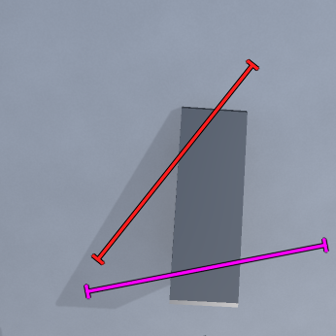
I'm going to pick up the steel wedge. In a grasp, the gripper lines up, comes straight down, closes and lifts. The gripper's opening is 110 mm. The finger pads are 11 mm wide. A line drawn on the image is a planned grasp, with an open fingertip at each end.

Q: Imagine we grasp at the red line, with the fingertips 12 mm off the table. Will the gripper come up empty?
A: Yes
